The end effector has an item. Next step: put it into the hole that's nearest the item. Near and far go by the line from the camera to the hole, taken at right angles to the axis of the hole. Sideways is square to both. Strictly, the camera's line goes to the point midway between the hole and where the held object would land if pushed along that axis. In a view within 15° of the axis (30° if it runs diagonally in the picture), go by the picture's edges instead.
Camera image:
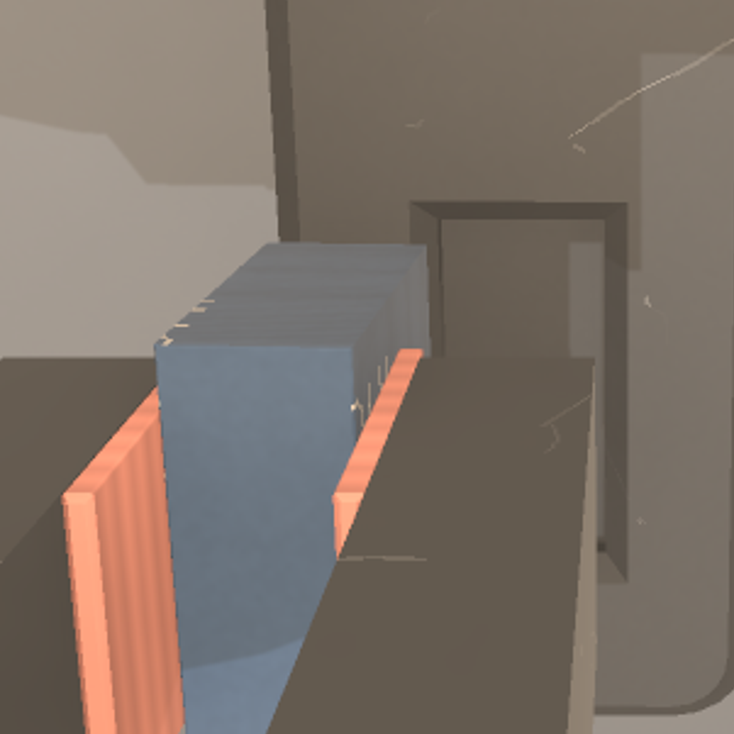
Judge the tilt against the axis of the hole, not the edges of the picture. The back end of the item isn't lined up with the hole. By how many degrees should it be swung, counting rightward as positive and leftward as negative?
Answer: +2°
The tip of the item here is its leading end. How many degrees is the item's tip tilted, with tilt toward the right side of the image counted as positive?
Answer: 2°
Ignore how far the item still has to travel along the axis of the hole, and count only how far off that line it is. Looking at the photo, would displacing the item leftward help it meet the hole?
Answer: No
